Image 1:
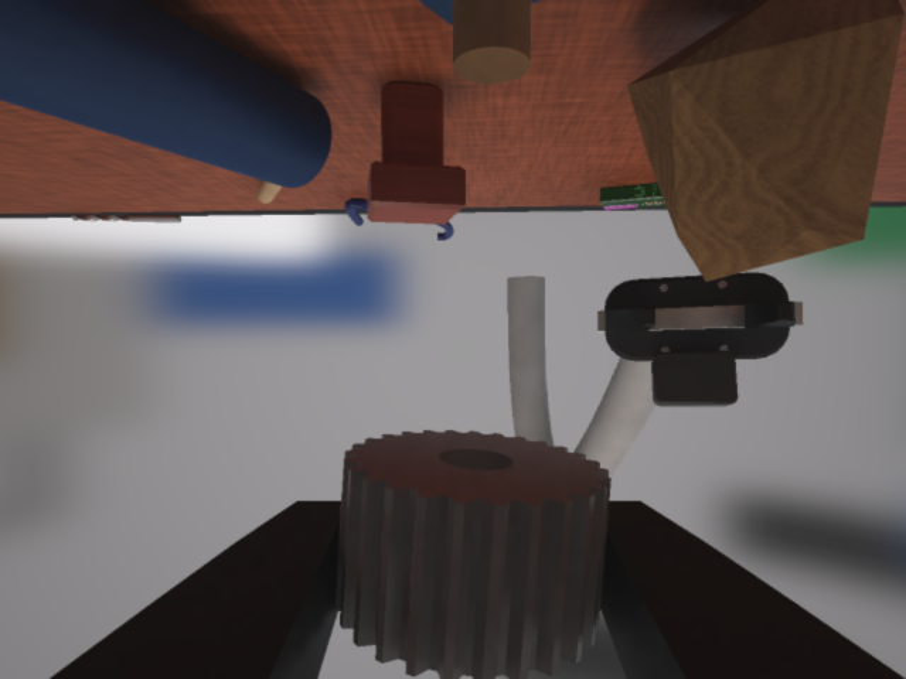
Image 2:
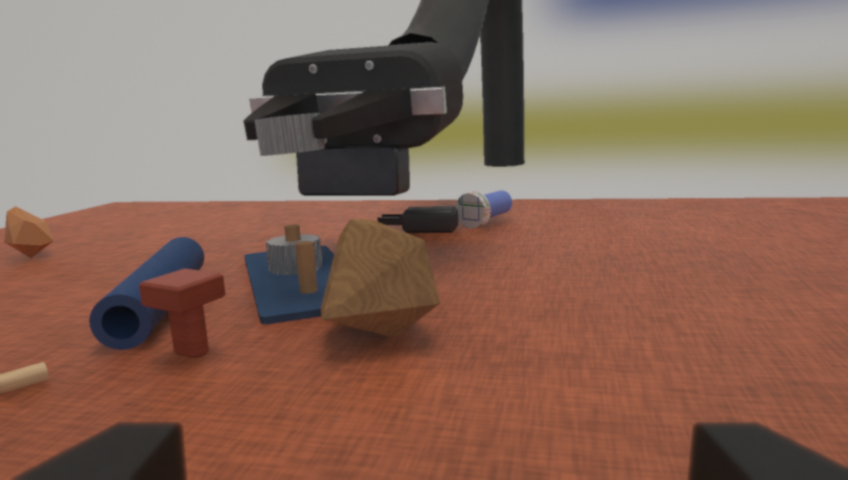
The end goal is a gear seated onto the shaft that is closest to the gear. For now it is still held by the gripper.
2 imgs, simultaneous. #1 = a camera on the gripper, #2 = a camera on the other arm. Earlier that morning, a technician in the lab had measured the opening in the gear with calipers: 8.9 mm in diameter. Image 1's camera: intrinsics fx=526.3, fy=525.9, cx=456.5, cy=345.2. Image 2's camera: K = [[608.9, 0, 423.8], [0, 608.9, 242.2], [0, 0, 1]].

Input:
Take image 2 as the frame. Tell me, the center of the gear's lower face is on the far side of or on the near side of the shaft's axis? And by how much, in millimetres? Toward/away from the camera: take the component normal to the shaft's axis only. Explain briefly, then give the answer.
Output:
Image 2: leading end at (292, 152), shaft at (304, 242)
Image 1: leading end at (476, 458), shaft at (491, 66)
Let g be the gap along the axis, d the offset away from image 2's camera, and s the offset to the right in image 2
s ≈ -1.6 mm
In image 2 it looks 43.2 mm out along the axis: 0.98 g + 0.21 d = 43.2
In image 1 it looks 40.2 mm out along the axis: 0.91 g - 0.38 d - 0.18 s = 40.2
Solving: g = 44.0 mm, d = 0.4 mm
Answer: far side, 0.4 mm

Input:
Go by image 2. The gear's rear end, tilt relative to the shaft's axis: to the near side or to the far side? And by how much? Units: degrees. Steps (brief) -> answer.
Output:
If it were straight, the gear would be seen about 86° from end-on
It's seen about 88° from end-on
Its rear end leans 88 - 86 = 2° to the far side, so its leading end points to the near side
Answer: far side, 2 degrees

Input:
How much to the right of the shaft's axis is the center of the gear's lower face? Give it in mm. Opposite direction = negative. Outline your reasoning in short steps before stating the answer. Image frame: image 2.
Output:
Leading end at (292, 152), shaft at (304, 242)
Gap along the axis ≈ 44.1 mm
Pushed straight on, it lands at (301, 243)
Its miss has a component of 3.4 px left
Scale that way ≈ 2.09 px/mm
Offset = 3.4 / 2.09 = 1.6 mm
Answer: -1.6
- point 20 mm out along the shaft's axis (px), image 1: (491, 248)
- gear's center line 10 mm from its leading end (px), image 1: (470, 542)
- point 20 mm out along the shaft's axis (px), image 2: (300, 202)
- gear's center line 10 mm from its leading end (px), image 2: (289, 130)
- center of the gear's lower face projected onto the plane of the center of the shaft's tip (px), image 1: (477, 68)
